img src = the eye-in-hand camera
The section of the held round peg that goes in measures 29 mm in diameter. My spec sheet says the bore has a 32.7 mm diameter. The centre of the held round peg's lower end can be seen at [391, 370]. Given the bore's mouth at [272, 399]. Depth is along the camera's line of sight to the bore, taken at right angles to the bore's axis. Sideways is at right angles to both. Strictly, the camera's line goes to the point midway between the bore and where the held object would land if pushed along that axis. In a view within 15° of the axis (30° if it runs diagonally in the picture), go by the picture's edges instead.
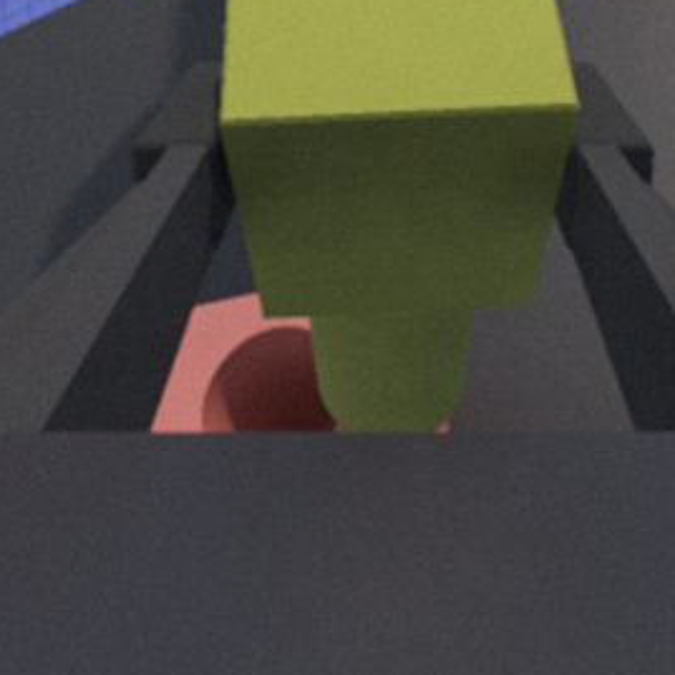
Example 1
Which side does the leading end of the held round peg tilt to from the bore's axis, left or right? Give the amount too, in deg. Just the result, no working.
13.3 degrees left
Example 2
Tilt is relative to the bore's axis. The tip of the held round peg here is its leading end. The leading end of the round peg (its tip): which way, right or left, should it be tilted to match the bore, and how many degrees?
Right, 13.3°
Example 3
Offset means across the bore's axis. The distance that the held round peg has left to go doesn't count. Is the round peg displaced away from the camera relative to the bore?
No
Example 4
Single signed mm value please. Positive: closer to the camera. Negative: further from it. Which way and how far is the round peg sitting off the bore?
19.5
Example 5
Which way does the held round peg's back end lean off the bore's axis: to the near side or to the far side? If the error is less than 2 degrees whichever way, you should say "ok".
Near side
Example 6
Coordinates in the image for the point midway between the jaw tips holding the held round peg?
[392, 105]
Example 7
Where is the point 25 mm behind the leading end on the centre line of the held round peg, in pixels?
[391, 313]
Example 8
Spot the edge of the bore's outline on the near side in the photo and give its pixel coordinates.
[319, 451]
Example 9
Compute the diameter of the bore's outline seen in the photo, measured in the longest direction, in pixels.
165
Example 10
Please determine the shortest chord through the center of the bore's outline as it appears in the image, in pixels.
131
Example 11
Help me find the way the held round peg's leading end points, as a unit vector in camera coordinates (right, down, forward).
[0.00, 0.63, 0.78]
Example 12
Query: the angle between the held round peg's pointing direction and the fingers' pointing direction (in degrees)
55.2
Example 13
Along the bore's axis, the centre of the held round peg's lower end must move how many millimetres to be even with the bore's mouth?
6.5 mm
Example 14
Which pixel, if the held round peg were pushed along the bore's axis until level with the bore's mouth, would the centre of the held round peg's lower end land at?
[401, 383]
